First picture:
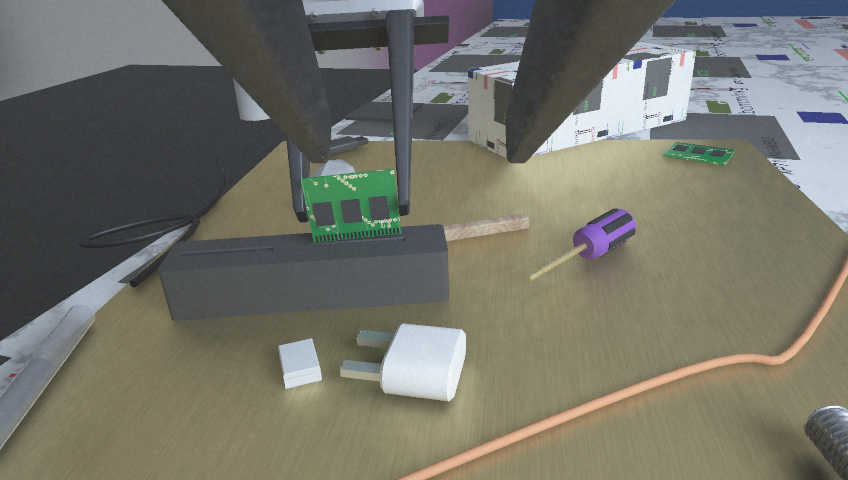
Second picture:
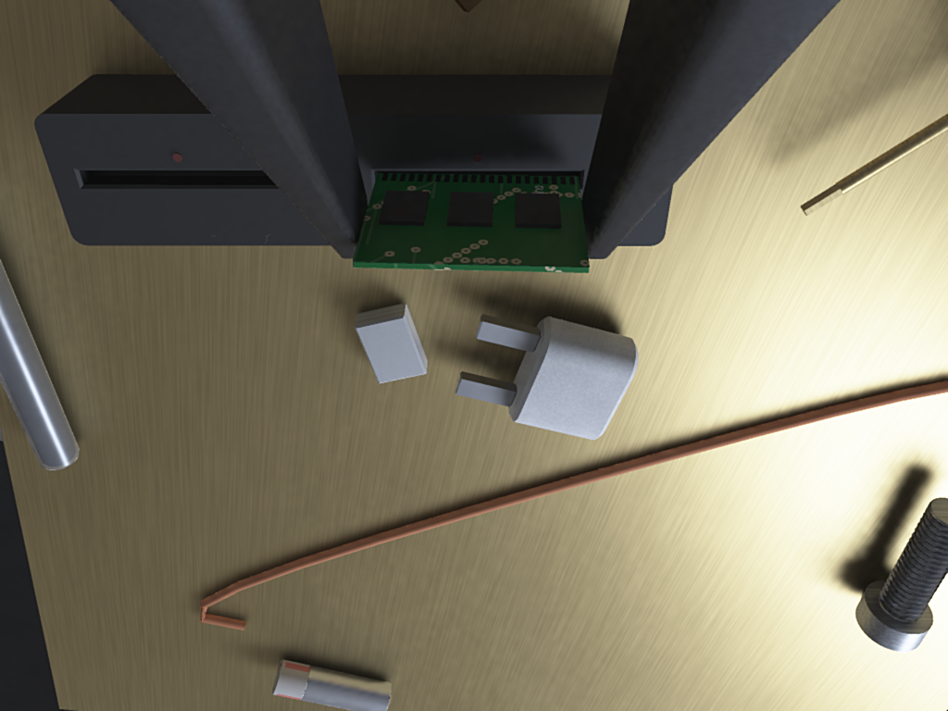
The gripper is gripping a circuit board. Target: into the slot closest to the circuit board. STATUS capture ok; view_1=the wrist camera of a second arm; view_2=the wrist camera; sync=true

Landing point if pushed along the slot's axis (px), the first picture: (358, 241)
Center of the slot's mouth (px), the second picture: (477, 179)
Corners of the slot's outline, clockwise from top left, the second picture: (374, 171), (581, 172), (580, 186), (375, 186)
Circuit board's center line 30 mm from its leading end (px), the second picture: (471, 249)
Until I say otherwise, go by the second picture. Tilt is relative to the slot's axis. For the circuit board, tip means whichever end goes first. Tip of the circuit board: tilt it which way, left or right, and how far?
2° to the left
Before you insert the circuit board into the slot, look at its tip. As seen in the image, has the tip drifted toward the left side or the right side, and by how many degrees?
The right side, 2 degrees
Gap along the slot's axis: 2.0 mm
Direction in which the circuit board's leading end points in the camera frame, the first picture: [0.09, 0.85, 0.52]
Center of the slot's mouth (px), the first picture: (358, 242)
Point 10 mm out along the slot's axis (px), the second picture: (477, 197)
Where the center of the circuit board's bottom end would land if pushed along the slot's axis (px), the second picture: (477, 173)
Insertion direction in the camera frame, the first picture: [0.05, 0.89, 0.45]
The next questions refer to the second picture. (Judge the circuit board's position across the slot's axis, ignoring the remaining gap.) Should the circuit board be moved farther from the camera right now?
Yes
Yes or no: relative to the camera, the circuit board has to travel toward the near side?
No
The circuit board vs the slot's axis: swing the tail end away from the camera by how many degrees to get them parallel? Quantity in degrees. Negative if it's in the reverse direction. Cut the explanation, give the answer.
-4
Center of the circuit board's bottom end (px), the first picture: (357, 237)
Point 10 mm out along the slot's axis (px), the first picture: (356, 224)
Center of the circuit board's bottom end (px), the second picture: (477, 177)
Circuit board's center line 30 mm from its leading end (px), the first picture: (349, 185)
